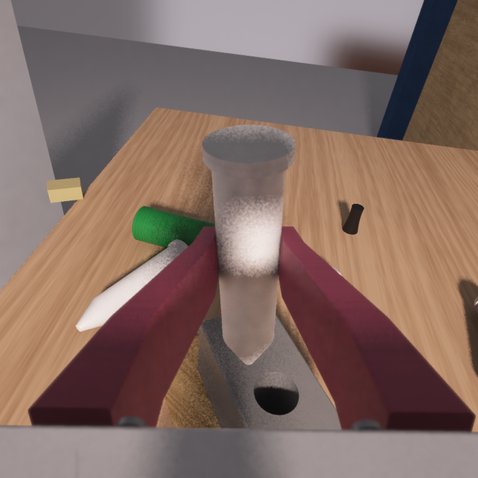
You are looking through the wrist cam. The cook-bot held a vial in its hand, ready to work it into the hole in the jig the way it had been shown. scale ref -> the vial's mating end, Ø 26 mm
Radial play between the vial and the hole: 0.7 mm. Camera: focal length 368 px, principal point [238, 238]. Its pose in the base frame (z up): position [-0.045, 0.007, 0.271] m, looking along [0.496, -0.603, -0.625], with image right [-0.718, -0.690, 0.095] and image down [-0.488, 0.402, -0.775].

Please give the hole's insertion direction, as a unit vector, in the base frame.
[0.00, 0.00, -1.00]
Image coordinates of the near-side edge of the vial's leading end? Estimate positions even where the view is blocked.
[246, 364]
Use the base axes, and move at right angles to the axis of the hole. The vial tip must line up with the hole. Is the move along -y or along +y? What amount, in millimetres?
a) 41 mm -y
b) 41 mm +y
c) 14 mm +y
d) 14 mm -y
d
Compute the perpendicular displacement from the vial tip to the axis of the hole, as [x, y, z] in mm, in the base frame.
[-15.2, -13.6, 0.0]
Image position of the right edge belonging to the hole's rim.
[298, 399]
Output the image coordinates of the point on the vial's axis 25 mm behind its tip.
[248, 330]
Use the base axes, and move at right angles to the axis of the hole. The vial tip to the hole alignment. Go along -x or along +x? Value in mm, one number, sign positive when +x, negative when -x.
-15
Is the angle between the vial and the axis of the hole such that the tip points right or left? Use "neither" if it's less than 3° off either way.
Right
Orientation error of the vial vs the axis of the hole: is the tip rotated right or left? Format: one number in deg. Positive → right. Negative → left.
6
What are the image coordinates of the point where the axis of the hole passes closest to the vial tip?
[285, 362]
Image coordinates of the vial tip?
[248, 359]
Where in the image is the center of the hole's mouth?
[276, 392]
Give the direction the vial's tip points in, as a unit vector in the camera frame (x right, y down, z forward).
[0.02, 0.79, 0.62]
